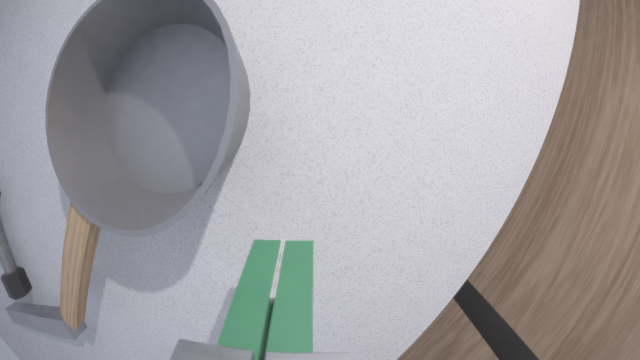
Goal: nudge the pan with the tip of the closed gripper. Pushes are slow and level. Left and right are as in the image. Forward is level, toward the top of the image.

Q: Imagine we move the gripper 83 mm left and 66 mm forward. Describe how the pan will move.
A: It slides along with almost no turn.

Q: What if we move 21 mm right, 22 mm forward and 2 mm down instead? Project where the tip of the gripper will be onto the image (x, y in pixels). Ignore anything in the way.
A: (325, 214)
